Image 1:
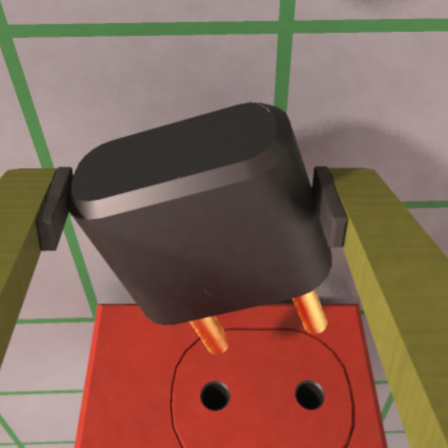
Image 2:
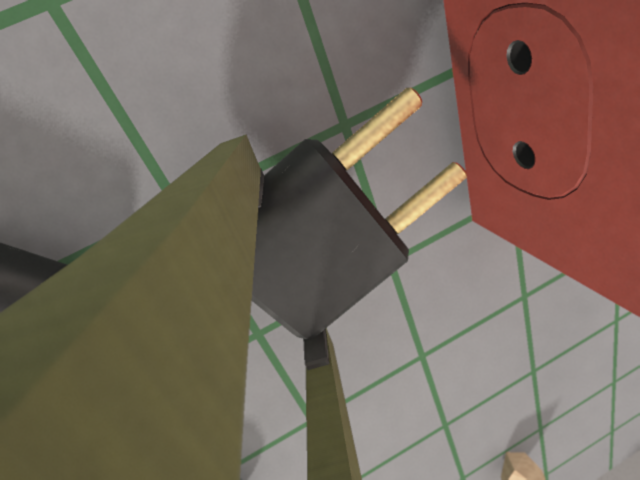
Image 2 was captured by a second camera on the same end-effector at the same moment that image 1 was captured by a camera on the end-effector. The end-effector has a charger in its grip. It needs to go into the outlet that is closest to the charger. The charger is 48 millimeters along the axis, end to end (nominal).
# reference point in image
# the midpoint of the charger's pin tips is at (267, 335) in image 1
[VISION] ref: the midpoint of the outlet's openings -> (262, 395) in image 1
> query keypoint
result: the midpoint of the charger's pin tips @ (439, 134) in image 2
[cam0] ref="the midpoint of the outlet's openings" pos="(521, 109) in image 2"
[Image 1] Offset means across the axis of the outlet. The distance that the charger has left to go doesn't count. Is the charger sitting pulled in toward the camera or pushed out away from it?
Pushed out away from the camera, 5.1 mm.
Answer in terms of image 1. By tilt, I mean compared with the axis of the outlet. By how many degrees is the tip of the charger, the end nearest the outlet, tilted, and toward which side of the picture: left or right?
21° to the right
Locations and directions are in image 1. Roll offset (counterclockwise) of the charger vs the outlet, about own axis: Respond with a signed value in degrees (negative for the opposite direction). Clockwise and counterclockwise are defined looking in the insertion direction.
1
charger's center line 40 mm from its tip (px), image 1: (192, 191)
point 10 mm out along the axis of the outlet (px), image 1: (267, 373)
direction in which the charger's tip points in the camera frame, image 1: [0.30, 0.73, 0.62]
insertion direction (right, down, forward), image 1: [-0.05, 0.72, 0.70]
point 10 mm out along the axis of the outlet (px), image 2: (477, 129)
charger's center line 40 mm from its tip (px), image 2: (286, 264)
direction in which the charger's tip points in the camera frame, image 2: [0.76, -0.64, -0.10]
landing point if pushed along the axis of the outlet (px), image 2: (501, 106)
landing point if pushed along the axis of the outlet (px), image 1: (260, 369)
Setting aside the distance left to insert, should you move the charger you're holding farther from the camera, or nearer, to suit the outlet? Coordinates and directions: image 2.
Nearer
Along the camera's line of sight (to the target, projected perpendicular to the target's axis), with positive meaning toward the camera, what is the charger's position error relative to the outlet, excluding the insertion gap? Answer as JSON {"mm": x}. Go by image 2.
{"mm": -4.8}
